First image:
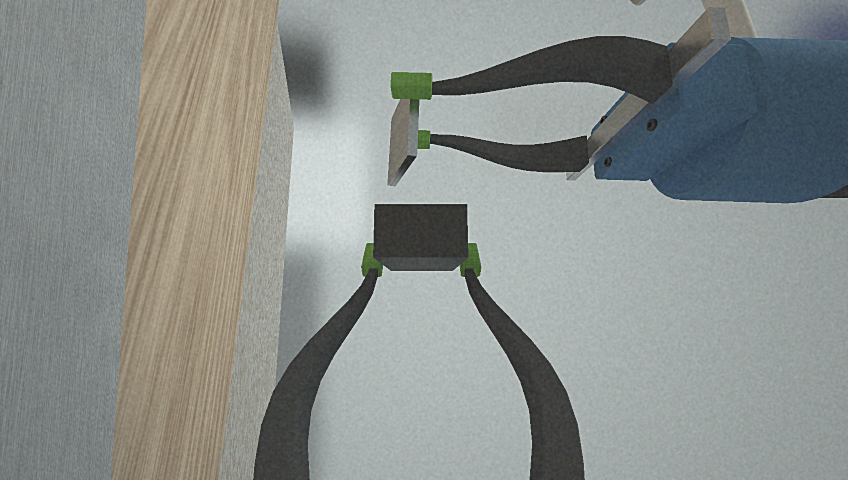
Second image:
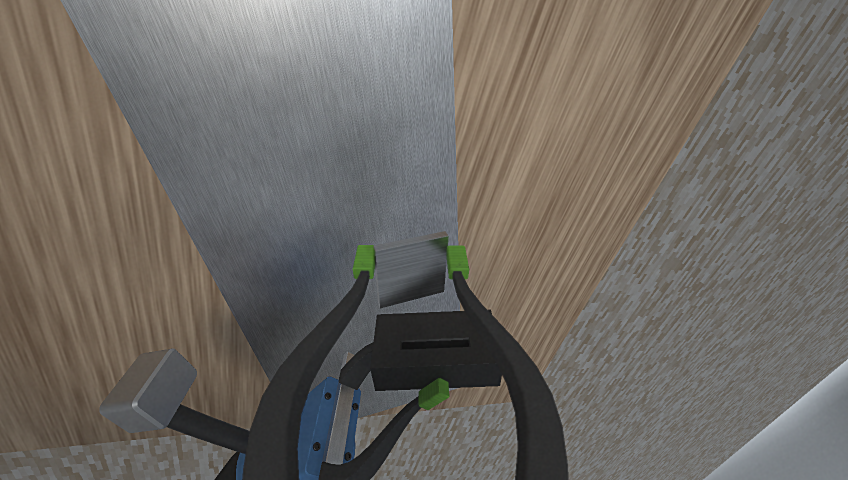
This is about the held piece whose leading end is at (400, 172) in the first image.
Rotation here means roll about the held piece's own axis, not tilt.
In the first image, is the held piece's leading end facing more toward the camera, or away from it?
Toward
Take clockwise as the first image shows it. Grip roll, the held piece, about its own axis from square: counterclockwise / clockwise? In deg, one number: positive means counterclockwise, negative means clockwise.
-19
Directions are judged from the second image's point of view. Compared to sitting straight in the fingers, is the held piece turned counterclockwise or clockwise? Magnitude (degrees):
Counterclockwise, 19°
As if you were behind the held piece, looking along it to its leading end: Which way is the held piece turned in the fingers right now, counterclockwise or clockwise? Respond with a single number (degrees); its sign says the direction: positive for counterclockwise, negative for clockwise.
19
